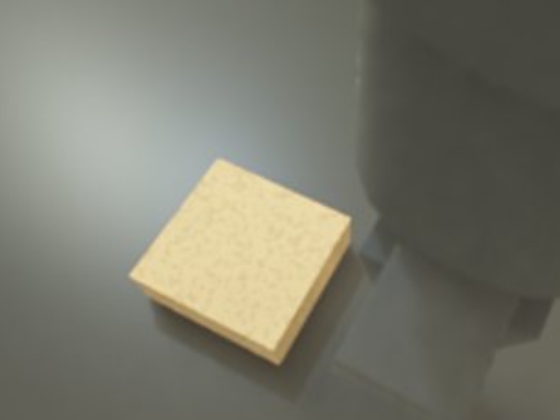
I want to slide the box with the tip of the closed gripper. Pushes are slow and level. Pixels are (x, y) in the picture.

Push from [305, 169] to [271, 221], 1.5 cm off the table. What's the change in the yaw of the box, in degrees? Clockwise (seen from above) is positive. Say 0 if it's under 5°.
0
